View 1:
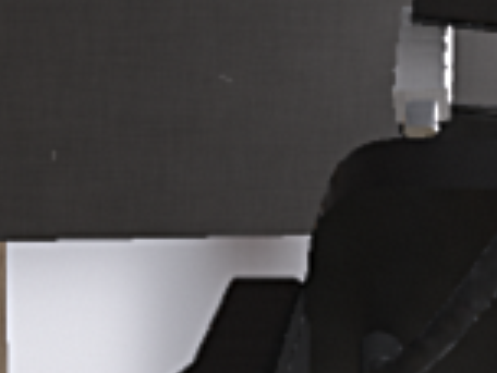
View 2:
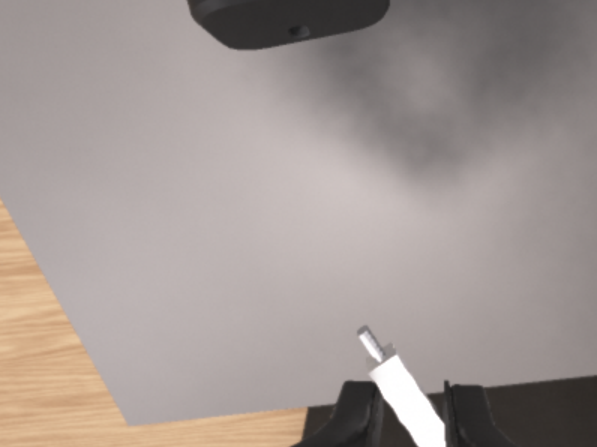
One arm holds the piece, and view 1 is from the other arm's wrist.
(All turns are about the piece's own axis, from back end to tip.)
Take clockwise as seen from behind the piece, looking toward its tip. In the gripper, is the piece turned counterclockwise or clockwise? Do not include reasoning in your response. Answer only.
Clockwise

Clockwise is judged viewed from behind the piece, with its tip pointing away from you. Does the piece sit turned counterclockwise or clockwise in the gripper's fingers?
Clockwise

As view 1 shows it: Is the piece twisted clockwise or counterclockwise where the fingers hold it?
Counterclockwise
